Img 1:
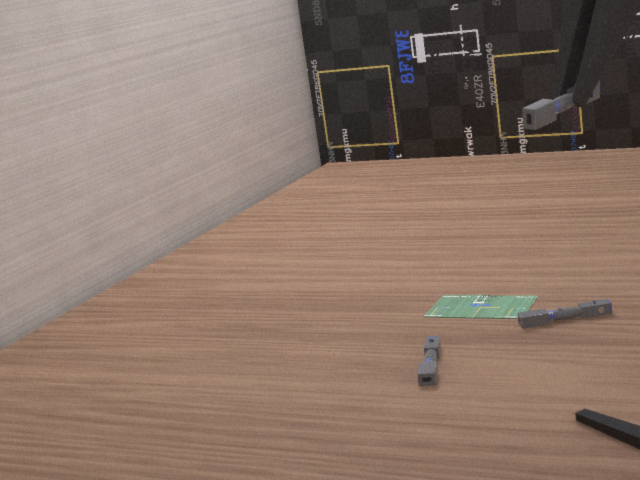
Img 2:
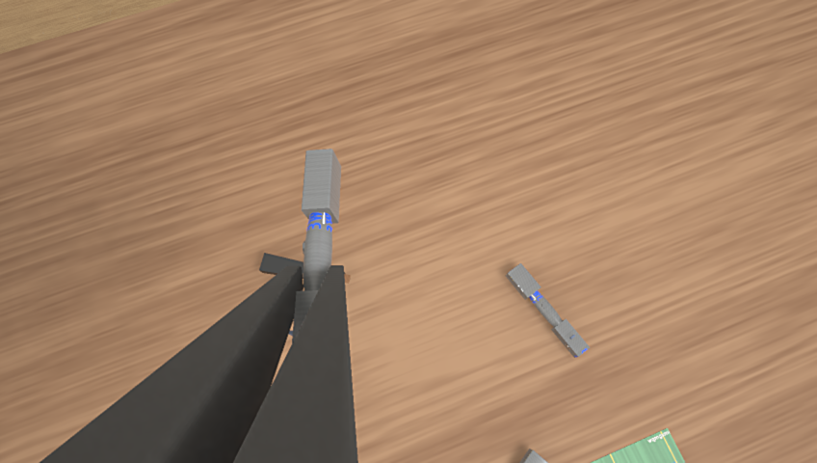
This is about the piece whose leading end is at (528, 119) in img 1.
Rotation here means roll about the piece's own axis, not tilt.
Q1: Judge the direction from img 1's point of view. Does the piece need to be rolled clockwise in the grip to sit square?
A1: No
